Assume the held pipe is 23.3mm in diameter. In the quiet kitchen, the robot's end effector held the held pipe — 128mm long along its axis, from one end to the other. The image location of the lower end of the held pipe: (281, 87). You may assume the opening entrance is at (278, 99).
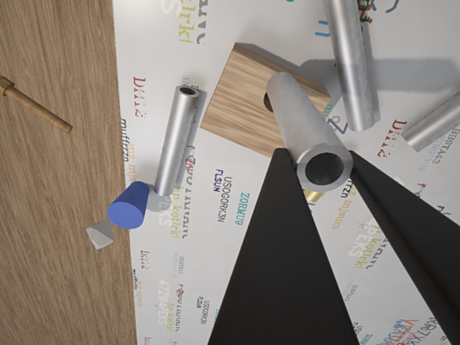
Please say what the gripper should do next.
Tilt the held pipe's rear end 5° left and 4° away from the camera, pivoting on its tip. Move the held pipe 4 mm left and 17 mm away from the camera. Then slide it straight in.
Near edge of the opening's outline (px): (275, 85)
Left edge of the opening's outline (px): (263, 102)
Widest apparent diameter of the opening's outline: 30 px
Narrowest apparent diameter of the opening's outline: 27 px
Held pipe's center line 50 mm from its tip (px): (292, 107)
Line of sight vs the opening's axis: 22°
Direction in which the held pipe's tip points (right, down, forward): [0.03, -0.49, 0.87]
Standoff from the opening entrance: 20 mm
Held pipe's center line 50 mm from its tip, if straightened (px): (286, 113)
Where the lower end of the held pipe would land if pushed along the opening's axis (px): (279, 79)
